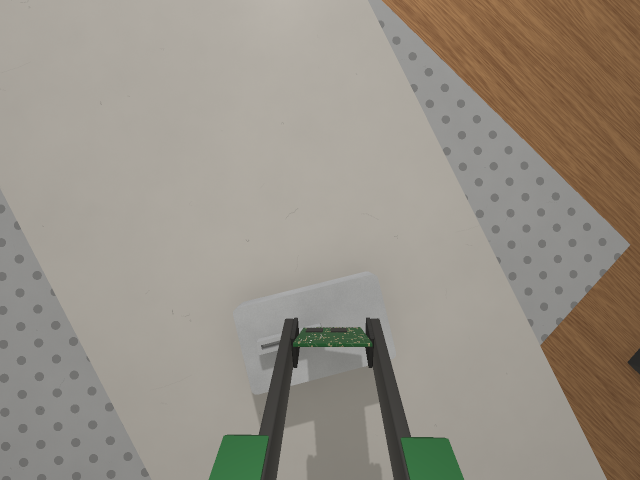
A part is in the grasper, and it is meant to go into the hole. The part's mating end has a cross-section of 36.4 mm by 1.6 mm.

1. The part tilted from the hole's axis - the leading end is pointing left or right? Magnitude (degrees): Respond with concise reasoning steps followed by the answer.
Leading end at [331, 328]
50 mm back along its center line: [332, 344]
If it were straight, that would be at [341, 364]
The difference has a component of 8.5 px left
At about 2.18 px/mm, that's 8.5 / 2.18 = 3.9 mm
Its back end leans asin(3.9 / 50) = 4° that way, so its leading end points right
Answer: Right, 4°

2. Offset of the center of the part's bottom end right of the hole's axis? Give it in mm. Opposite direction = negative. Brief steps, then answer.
Leading end at [331, 328], hole at [290, 340]
Gap along the axis ≈ 3.0 mm
Pushed straight in, it lands at [331, 326]
Its miss has a component of 41.7 px right
Scale that way ≈ 1.53 px/mm
Offset = 41.7 / 1.53 = 27.3 mm
Answer: 27.3

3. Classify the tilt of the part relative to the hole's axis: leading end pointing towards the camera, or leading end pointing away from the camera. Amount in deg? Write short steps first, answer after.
Leading end at [331, 328]
50 mm back along its center line: [332, 344]
If it were straight, that would be at [341, 364]
The difference has a component of 19.6 px towards the camera
At about 2.19 px/mm, that's 19.6 / 2.19 = 8.9 mm
Its back end leans asin(8.9 / 50) = 10° that way, so its leading end points away from the camera
Answer: Away, 10°

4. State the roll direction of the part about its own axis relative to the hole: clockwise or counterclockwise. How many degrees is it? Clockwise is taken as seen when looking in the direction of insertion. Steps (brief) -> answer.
Across its leading end, its midline runs from [303, 328] to [360, 328]
Matched to the hole, that would run from [304, 335] to [359, 321]
So it's rolled about 13° clockwise
Answer: Clockwise, 13°

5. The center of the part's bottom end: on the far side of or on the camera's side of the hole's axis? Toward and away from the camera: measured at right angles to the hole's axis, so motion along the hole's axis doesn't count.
Camera's side

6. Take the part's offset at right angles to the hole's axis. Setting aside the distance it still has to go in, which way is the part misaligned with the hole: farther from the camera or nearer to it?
Nearer

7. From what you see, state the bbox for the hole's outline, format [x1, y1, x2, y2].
[260, 330, 319, 350]

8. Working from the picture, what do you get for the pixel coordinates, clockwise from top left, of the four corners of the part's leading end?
[303, 327], [360, 327], [360, 329], [303, 329]

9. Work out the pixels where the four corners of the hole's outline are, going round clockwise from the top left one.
[260, 345], [318, 330], [319, 335], [262, 350]

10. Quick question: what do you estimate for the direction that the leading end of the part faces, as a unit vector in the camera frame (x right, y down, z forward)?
[0.05, 0.18, 0.98]
